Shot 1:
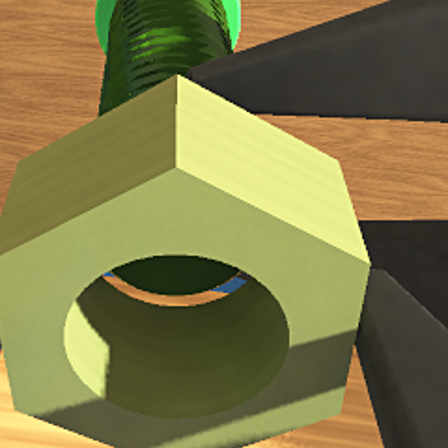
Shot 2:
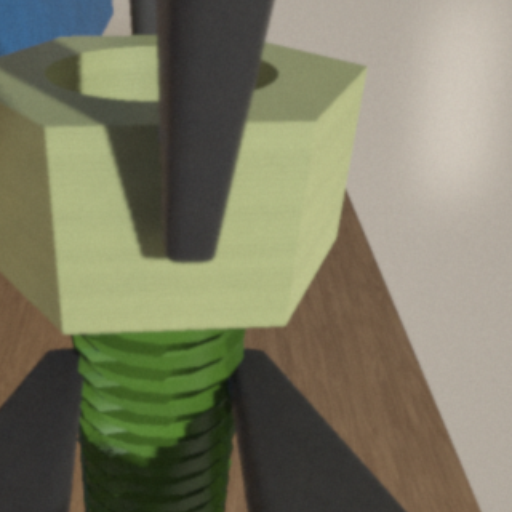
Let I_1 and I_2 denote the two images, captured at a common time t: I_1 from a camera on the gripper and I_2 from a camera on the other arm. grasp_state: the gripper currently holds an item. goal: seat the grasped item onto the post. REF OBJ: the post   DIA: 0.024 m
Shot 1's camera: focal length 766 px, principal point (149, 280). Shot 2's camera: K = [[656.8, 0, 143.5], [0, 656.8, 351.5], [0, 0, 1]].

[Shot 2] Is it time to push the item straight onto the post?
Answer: Yes. It's lined up and straight, so push it straight on.
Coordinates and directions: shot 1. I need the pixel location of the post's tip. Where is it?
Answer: (176, 232)
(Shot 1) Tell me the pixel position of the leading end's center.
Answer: (176, 234)
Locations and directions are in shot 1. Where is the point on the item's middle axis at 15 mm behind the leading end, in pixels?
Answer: (176, 311)
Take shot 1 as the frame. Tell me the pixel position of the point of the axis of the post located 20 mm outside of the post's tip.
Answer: (180, 337)
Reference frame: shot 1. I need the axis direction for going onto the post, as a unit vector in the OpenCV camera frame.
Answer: [0.00, -0.63, 0.78]
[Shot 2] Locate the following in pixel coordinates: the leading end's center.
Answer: (158, 245)
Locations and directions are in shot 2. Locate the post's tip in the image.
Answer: (158, 250)
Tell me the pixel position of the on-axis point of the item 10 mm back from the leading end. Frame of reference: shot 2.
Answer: (160, 166)
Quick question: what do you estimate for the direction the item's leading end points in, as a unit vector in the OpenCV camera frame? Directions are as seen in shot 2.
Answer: [0.00, 0.81, 0.58]
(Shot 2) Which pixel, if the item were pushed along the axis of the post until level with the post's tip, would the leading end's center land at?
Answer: (158, 250)
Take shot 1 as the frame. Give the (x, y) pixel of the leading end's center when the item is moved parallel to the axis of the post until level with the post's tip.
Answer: (176, 231)
